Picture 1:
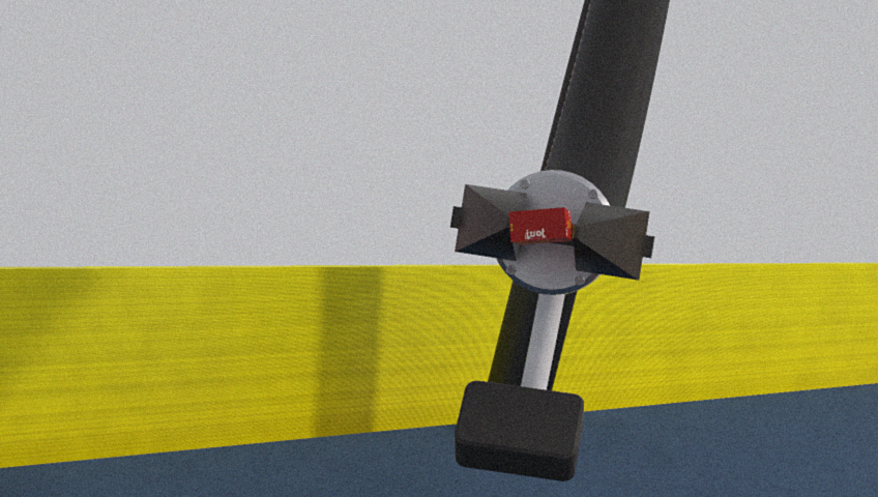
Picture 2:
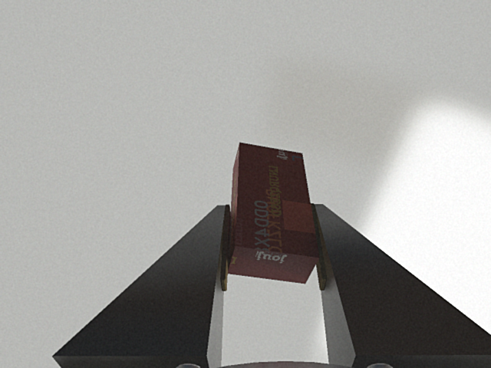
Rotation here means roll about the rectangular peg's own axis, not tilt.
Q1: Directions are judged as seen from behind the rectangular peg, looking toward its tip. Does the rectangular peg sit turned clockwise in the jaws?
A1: Yes
